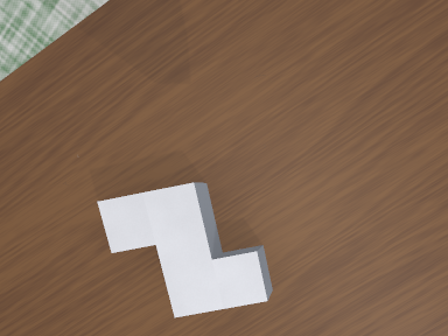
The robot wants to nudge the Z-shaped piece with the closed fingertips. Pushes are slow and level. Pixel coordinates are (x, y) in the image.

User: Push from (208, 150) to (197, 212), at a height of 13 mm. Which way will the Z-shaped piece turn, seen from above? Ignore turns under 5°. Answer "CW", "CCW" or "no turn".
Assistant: no turn
